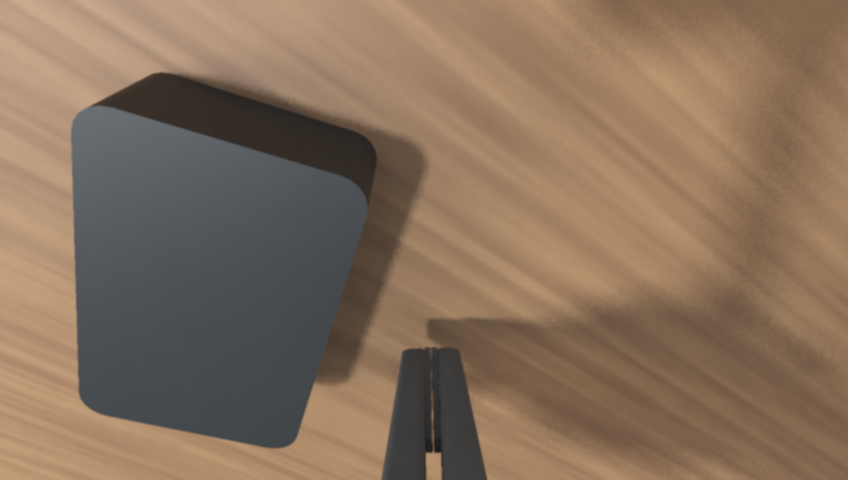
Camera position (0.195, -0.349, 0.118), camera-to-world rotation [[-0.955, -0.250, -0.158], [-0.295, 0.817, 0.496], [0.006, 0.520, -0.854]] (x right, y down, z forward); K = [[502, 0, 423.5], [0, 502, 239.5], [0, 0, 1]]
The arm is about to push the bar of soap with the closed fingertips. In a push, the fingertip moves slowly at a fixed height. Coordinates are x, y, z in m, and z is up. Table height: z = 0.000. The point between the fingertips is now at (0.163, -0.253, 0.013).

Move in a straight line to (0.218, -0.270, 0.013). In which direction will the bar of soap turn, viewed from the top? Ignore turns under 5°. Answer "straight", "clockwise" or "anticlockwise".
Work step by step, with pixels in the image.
The push goes from (431, 354) to (239, 259).
In the image, it goes mostly left.
The center of mass is at (224, 281).
The push's line passes above the center of mass.
Pushing left, above the center of mass, turns it counterclockwise.
Answer: anticlockwise

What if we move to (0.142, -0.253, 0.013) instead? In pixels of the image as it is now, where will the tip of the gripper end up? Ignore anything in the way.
(497, 369)
